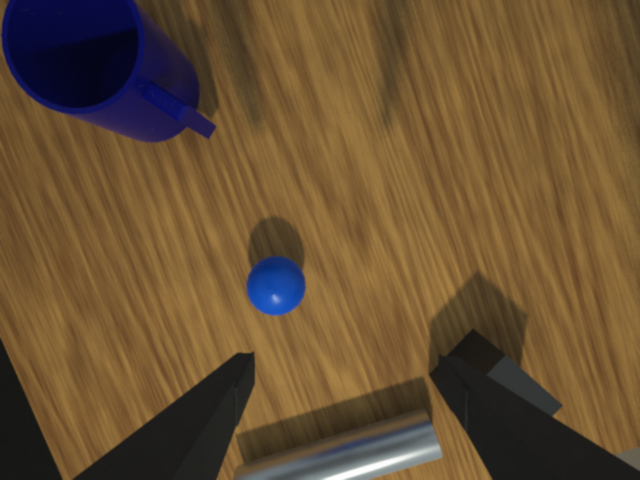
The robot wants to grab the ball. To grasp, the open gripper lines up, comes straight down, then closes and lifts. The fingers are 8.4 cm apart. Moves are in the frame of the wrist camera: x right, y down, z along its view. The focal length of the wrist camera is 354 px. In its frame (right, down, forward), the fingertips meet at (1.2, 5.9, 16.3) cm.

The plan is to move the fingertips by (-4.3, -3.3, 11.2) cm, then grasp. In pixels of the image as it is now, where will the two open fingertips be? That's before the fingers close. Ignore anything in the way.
(225, 273) and (333, 274)

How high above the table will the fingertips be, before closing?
2.8 cm

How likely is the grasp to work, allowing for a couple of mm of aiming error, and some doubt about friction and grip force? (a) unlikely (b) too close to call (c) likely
c
